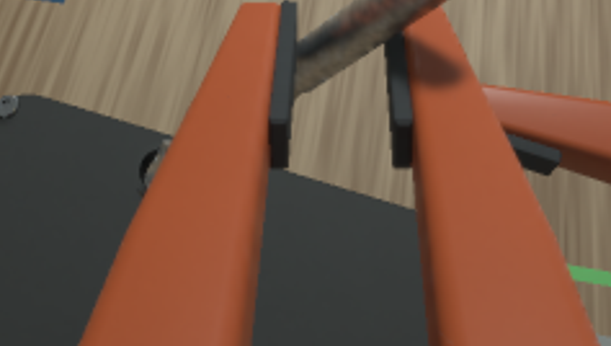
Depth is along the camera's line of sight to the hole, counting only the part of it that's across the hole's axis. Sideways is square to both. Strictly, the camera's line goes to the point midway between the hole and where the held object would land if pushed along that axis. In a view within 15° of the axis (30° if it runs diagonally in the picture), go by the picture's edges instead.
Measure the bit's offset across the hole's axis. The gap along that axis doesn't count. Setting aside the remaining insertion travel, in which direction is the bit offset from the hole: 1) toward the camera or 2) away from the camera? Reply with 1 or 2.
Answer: 1
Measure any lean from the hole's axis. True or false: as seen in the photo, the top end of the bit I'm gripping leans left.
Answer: False
